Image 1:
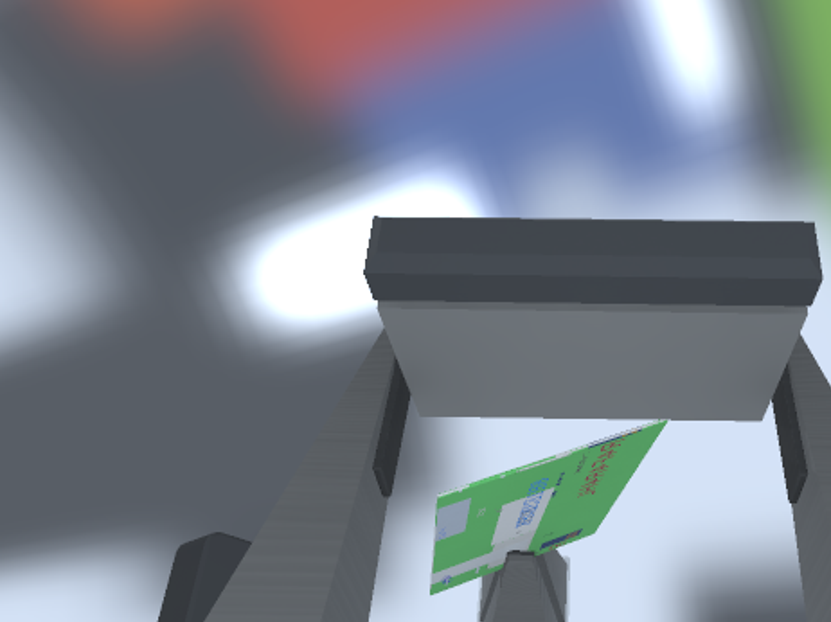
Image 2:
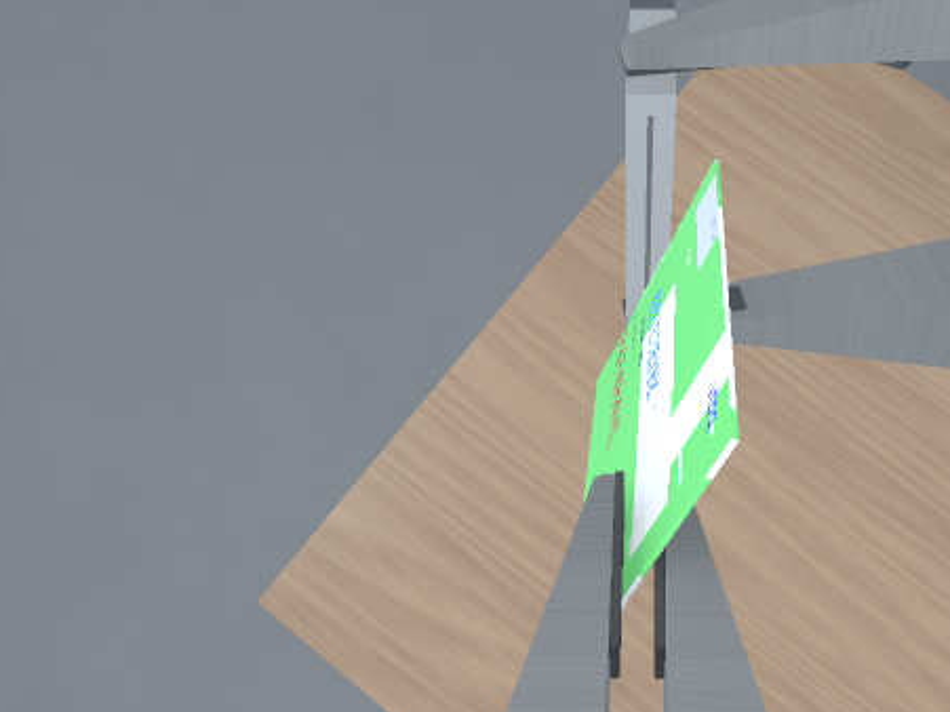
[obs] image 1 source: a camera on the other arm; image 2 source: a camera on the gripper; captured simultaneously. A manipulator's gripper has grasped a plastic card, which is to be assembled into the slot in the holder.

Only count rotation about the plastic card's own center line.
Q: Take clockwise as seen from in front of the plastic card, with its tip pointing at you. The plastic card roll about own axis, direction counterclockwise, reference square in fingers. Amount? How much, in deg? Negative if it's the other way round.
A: +25
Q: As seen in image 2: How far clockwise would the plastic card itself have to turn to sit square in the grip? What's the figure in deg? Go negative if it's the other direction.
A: -25
